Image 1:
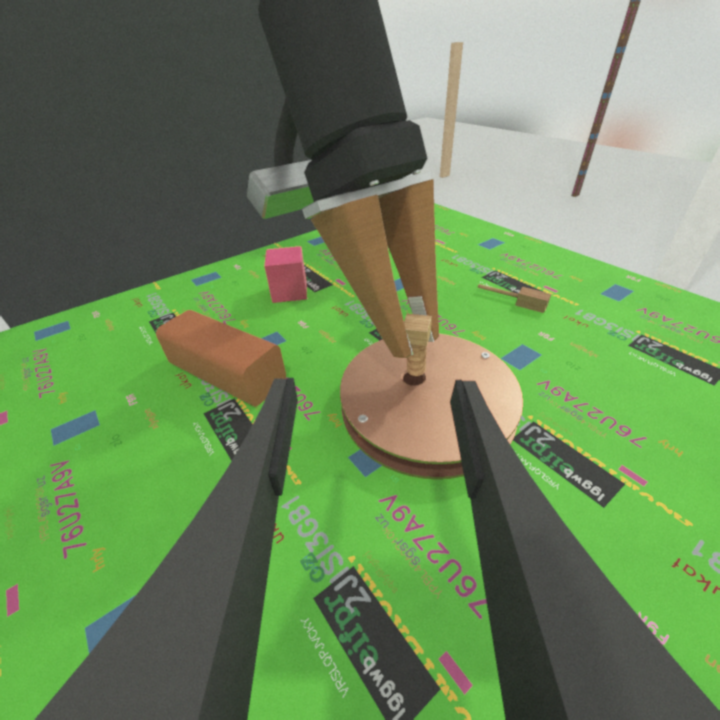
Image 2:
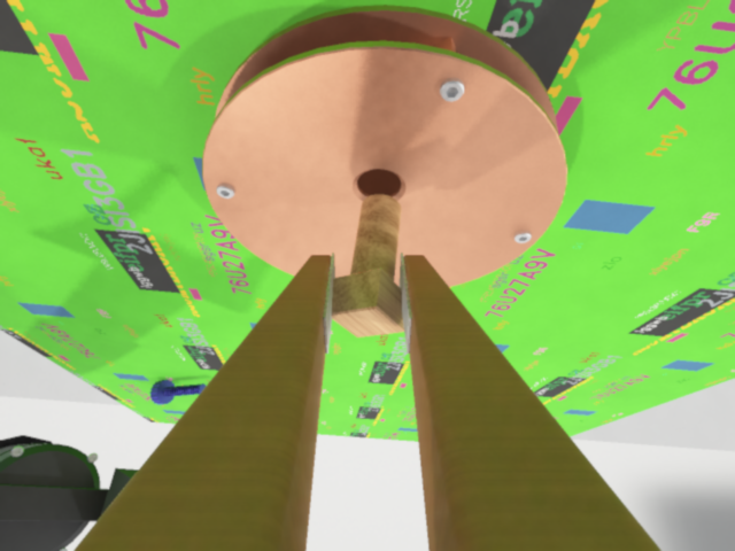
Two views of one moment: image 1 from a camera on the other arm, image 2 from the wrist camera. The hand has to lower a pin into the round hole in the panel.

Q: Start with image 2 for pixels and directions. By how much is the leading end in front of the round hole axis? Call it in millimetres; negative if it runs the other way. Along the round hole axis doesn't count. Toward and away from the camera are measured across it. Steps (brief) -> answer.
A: Image 2: leading end at [381, 208], round hole at [379, 188]
Image 1: leading end at [416, 369], round hole at [413, 377]
Let g be the gap along the axis, d the offset away from image 2's camera, and s the offset to the right in image 2
s ≈ 1.1 mm
In image 2 it looks 6.6 mm out along the axis: 0.74 g + 0.67 d = 6.6
In image 1 it looks 5.9 mm out along the axis: 0.73 g - 0.43 d + 0.53 s = 5.9
Solving: g = 7.9 mm, d = 1.1 mm
Answer: -1.1
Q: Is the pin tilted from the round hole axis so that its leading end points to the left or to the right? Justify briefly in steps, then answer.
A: Leading end at [381, 208]
30 mm back along its center line: [371, 285]
If it were straight, that would be at [377, 285]
The difference has a component of 6.6 px to the left
At about 3.32 px/mm, that's 6.6 / 3.32 = 2.0 mm
Its back end leans asin(2.0 / 30) = 4° that way, so its leading end points to the right
Answer: right
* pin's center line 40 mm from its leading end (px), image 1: [416, 325]
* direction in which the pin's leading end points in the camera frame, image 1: [0.09, 0.72, 0.68]
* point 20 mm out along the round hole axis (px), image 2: [376, 235]
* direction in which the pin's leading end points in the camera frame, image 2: [0.12, -0.86, 0.50]
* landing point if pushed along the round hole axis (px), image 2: [382, 190]
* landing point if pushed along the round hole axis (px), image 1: [415, 377]
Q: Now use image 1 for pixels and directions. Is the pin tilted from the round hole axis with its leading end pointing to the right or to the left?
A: right
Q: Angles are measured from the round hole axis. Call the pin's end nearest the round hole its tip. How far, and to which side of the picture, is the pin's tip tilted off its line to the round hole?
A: 2° to the right
